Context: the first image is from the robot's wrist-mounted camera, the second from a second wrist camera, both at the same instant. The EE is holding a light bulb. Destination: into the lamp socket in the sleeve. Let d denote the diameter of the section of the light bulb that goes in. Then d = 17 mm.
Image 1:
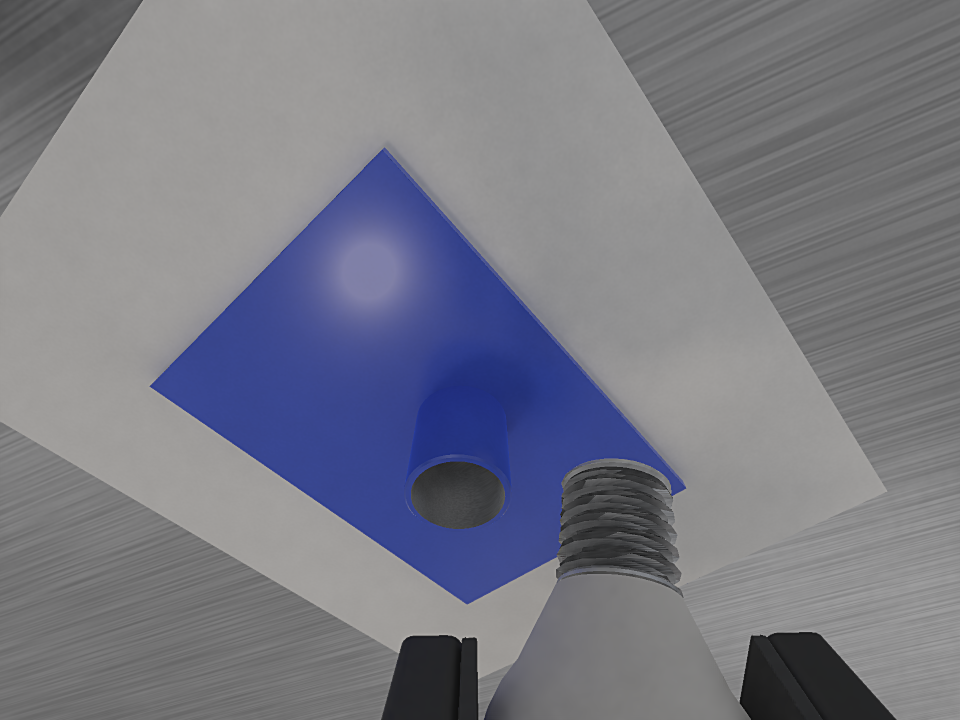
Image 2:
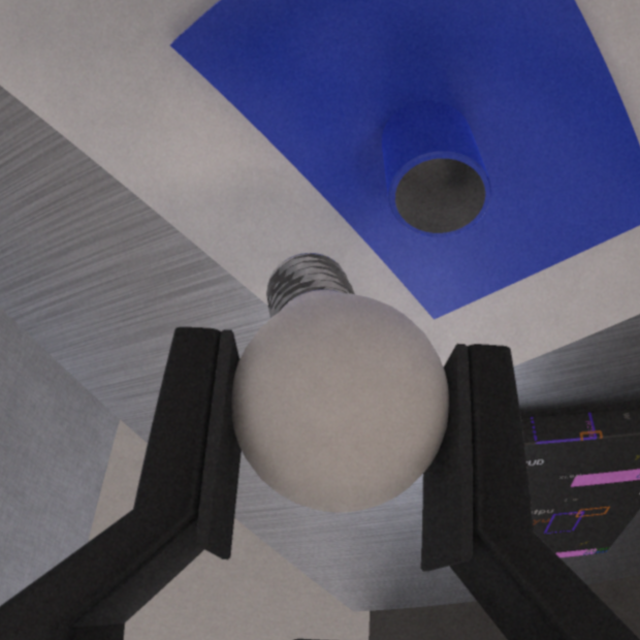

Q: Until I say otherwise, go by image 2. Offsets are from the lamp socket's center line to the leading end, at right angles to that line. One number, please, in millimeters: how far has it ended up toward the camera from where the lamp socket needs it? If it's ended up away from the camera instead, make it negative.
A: -11.7 mm

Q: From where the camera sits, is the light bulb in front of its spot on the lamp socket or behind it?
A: behind

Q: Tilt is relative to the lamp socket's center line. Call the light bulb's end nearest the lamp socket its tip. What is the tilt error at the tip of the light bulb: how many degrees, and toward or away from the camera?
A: 15.5° away from the camera

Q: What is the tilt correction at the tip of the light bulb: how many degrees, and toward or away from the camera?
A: 15.5° toward the camera

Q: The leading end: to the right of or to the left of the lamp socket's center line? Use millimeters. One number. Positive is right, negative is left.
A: -27.9

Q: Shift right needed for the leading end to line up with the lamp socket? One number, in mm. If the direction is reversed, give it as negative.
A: +27.9

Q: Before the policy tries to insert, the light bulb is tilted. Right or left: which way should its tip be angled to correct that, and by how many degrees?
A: Right, 12.3 degrees
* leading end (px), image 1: [615, 484]
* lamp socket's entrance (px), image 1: [457, 496]
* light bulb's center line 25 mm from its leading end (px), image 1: [618, 665]
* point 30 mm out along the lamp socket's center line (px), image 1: [450, 652]
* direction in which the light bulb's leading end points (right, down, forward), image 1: [0.17, -0.73, 0.66]
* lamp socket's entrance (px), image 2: [440, 197]
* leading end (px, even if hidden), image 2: [307, 289]
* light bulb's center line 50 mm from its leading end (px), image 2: [357, 466]
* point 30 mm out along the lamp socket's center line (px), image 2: [462, 303]
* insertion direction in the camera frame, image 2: [0.09, -0.78, 0.61]
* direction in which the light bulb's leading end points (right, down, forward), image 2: [-0.08, -0.57, 0.82]
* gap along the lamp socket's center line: 12.8 mm
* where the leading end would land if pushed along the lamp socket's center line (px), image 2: [310, 248]
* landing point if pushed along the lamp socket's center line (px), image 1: [598, 432]
